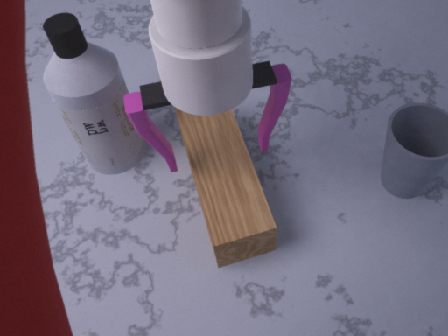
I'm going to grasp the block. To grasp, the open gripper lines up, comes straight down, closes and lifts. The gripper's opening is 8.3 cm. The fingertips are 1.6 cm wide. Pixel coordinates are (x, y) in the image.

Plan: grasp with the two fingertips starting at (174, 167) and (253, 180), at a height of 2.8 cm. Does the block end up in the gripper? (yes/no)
no
